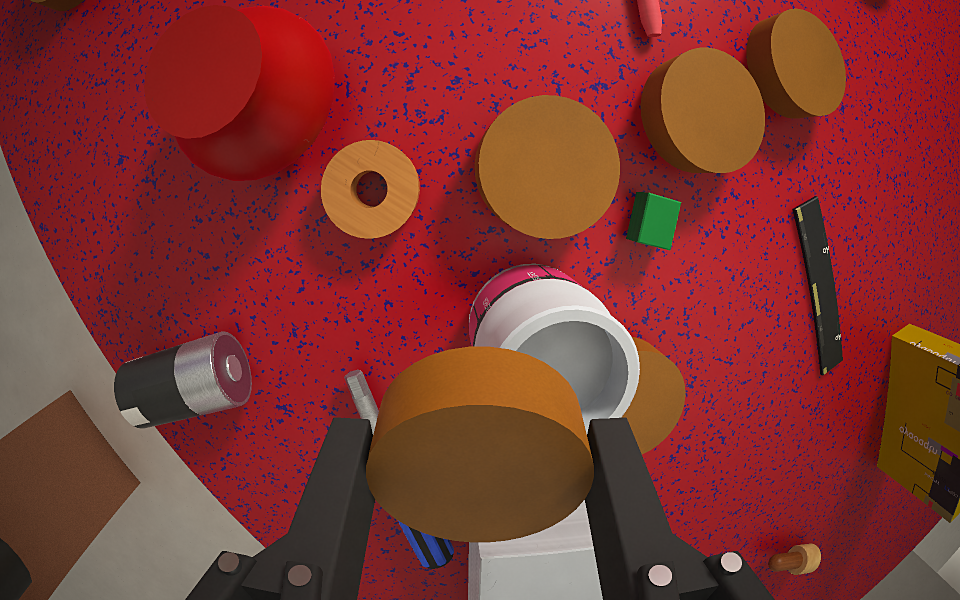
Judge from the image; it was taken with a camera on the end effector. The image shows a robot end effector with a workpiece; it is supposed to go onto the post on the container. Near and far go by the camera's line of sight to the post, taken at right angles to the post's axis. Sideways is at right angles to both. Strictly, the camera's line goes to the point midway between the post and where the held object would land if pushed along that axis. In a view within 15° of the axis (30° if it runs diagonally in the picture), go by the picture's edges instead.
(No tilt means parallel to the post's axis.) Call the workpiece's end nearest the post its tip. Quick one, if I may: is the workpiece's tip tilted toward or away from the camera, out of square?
Toward
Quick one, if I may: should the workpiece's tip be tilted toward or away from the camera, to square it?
Away
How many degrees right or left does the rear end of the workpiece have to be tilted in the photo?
10° right.
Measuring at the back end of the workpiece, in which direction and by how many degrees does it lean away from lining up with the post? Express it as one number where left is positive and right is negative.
+10°
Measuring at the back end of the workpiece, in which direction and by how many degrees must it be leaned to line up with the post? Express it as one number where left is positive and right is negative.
-10°
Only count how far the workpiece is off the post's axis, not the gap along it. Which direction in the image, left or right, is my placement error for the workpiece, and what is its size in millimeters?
Left, 28.2 mm
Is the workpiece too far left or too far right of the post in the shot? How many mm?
Left, 28.2 mm
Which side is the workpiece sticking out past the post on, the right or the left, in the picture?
left
